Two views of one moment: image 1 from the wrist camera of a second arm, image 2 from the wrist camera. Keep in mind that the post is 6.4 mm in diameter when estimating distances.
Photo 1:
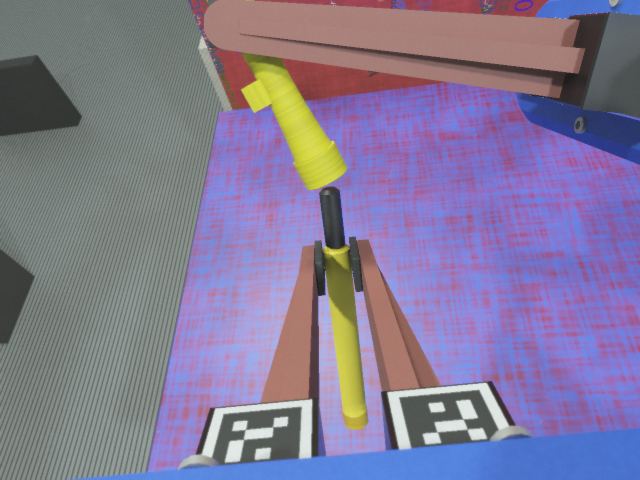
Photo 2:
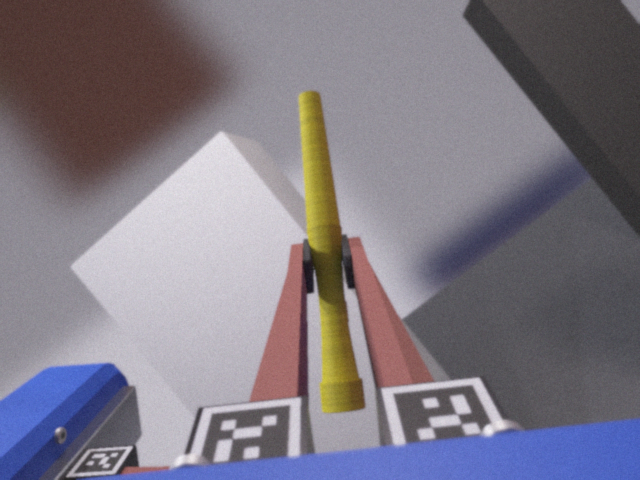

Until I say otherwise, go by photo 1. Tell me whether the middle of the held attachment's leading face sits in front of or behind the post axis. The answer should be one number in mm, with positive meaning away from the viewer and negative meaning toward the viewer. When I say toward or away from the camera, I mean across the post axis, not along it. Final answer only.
-13.5
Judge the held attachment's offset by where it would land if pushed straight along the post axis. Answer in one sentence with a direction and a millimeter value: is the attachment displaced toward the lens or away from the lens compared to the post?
It is displaced 13.5 mm toward the lens.
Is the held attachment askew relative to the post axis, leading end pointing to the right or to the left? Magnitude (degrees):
Right, 21°
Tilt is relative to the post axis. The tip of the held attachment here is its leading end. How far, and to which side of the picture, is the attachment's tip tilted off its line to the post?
21° to the right
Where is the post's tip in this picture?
[329, 188]
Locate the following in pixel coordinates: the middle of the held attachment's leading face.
[327, 178]
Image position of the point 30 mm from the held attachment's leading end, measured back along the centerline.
[273, 77]
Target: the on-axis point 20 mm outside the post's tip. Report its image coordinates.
[321, 122]
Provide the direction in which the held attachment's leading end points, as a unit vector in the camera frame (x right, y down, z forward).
[0.47, 0.82, 0.32]
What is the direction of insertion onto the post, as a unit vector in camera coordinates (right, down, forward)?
[0.12, 0.92, 0.36]
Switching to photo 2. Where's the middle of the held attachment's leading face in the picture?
[344, 410]
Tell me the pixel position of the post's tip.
[393, 427]
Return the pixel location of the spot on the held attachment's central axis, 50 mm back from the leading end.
[325, 240]
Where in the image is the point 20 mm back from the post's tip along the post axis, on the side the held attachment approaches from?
[386, 360]
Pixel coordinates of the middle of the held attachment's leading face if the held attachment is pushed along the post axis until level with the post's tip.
[346, 432]
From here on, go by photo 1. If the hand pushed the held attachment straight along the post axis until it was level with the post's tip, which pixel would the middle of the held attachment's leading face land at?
[330, 201]
